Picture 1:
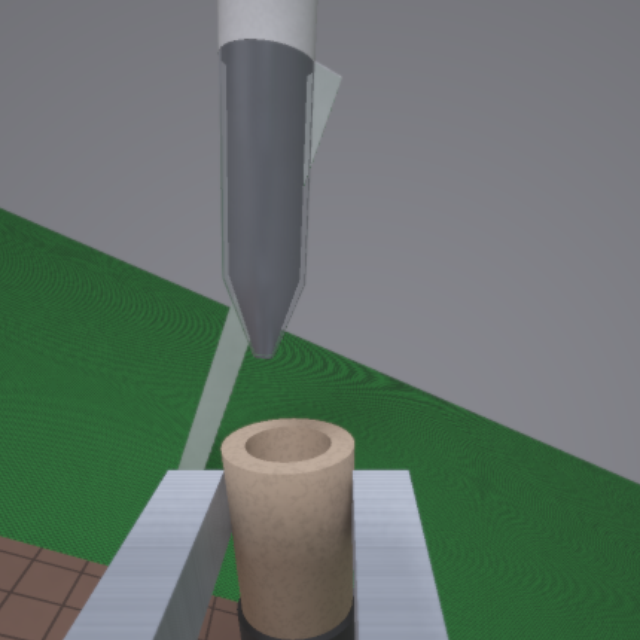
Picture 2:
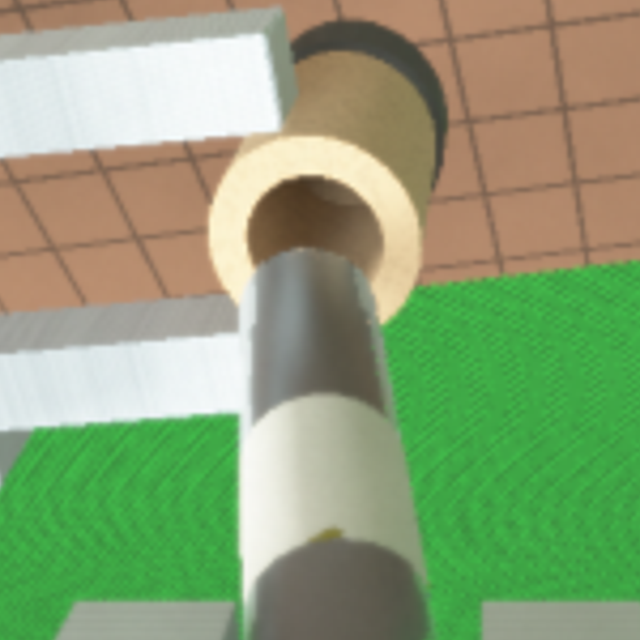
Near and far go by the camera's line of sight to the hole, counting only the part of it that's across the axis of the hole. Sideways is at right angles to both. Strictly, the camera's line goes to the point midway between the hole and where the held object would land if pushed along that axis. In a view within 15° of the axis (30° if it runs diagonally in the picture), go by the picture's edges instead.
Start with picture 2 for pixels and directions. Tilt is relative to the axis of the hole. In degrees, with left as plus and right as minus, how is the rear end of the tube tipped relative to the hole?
-9°

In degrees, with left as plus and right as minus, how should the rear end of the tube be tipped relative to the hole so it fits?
+9°

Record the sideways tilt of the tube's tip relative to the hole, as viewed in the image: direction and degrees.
Left, 9°

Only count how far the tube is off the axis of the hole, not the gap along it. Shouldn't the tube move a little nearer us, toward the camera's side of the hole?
No

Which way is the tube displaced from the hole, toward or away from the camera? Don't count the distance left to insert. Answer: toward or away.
toward

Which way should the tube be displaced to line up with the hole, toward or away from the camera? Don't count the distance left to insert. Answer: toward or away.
away
